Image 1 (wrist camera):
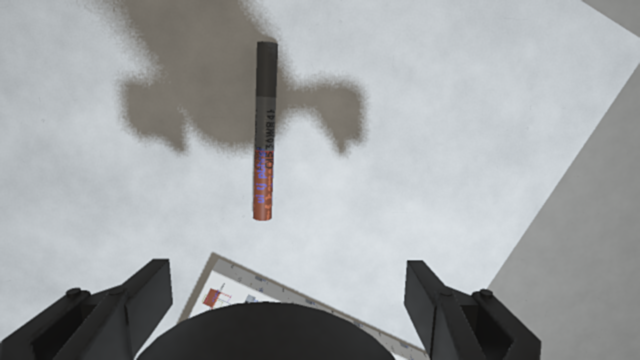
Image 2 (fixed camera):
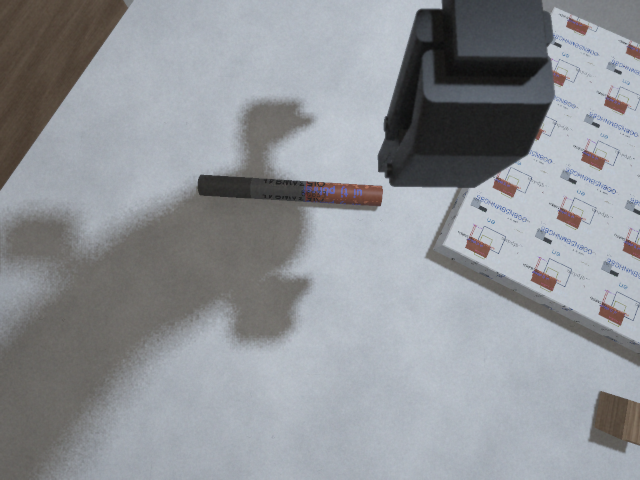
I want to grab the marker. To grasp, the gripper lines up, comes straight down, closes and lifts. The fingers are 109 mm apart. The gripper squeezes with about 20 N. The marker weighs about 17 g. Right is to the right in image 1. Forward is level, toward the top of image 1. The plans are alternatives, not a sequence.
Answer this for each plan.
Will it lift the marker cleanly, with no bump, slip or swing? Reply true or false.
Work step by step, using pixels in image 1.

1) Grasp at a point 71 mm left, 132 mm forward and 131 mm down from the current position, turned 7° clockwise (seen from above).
Open fingertips: [129, 24] and [275, 45]
Their height above the table: 9 mm
Way in: a finger hits the marker at [273, 59].
Answer: false

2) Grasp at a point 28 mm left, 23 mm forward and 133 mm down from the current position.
Open fingertips: [199, 175] and [331, 176]
Their height above the table: 7 mm
Way in: clear.
The fingers overlap it by 9 mm from their tips.
Width at the pads: 15 mm
Once gripped, the pads press on it head-on.
Weight: about 17 g
Center of mass: [264, 134], 34 mm horizontally from the middle of where it's gripped
The pads can hold that.
Answer: true

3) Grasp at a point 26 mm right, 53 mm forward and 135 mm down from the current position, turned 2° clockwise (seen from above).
Open fingertips: [264, 135] and [397, 143]
Their height above the table: 6 mm
Way in: a finger hits the marker at [262, 150].
Answer: false

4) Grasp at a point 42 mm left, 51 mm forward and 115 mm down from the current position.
Open fingertips: [169, 144] and [313, 146]
Their height above the table: 26 mm
Way in: clear.
Between the pads: nothing. They close 10 mm short of it.
Answer: false

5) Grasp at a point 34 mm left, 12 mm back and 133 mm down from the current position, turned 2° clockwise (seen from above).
Open fingertips: [195, 213] and [323, 220]
Their height above the table: 7 mm
Way in: clear.
The fingers overlap it by 9 mm from their tips.
Width at the pads: 15 mm
Once gripped, the pads press on it head-on.
Weight: about 17 g
Center of mass: [264, 134], 66 mm horizontally from the middle of where it's gripped
The pads can hold that.
Answer: true

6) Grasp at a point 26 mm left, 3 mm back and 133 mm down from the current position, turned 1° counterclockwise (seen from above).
Open fingertips: [203, 207] and [332, 206]
Their height above the table: 8 mm
Way in: clear.
The fingers overlap it by 9 mm from their tips.
Width at the pads: 15 mm
Once gripped, the pads press on it head-on.
Weight: about 17 g
Center of mass: [264, 134], 62 mm horizontally from the middle of where it's gripped
The pads can hold that.
Answer: true

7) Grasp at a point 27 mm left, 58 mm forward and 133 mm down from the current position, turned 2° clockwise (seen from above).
Open fingertips: [197, 129] and [332, 137]
Their height above the table: 7 mm
Way in: clear.
The fingers overlap it by 9 mm from their tips.
Width at the pads: 15 mm
Once gripped, the pads press on it head-on.
Weight: about 17 g
Center of mass: [264, 134], 1 mm horizontally from the middle of where it's gripped
The pads can hold that.
Answer: true

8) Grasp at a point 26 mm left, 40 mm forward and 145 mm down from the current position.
Open fingertips: [204, 153] and [333, 155]
Their height above the table: -4 mm
Way in: a finger hits the table at [202, 140].
Answer: false
